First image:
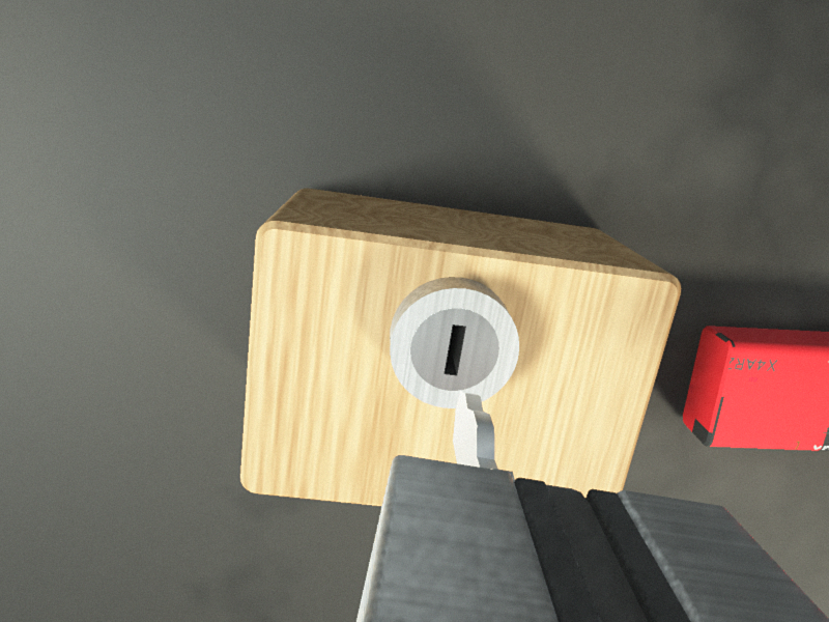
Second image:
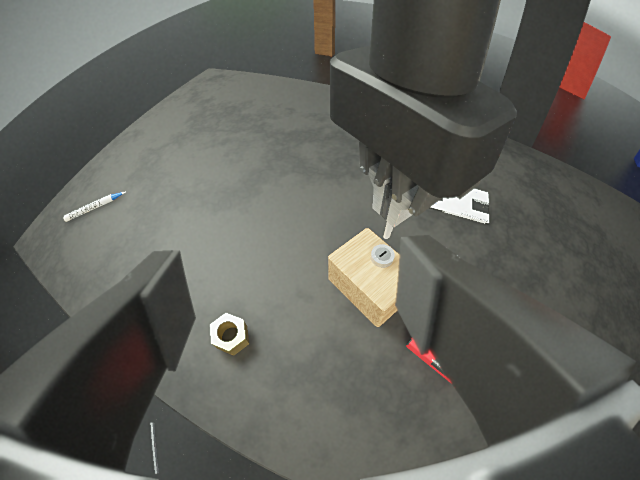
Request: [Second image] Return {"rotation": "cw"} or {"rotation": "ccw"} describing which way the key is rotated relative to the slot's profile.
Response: {"rotation": "cw"}
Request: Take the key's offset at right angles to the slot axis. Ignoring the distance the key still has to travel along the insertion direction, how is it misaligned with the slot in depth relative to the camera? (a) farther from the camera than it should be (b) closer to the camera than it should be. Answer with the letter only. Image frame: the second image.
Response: a
